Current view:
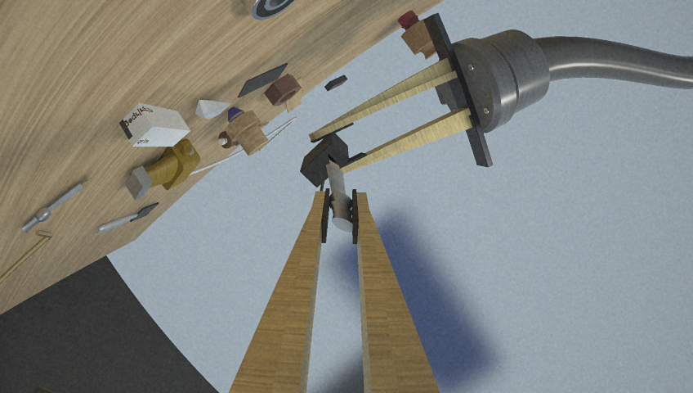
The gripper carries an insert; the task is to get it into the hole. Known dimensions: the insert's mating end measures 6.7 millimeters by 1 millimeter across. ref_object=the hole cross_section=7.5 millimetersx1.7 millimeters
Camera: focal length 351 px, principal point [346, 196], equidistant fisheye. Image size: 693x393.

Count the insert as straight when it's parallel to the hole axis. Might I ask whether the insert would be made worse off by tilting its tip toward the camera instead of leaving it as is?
Yes

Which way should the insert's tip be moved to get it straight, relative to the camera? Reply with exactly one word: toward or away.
away

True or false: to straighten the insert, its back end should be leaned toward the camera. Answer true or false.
true

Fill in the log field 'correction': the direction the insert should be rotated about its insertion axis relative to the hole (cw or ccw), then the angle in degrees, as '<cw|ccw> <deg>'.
cw 13

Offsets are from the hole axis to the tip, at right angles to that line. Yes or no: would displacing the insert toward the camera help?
No

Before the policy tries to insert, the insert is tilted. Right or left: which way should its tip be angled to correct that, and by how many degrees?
Right, 5 degrees

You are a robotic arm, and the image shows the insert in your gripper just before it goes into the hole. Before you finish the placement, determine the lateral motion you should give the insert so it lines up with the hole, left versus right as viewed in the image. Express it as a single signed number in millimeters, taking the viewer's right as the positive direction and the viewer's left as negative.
-1.4 mm

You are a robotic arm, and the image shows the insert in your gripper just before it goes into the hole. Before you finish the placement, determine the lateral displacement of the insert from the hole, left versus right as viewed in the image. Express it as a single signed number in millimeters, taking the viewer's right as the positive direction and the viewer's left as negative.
+1.4 mm
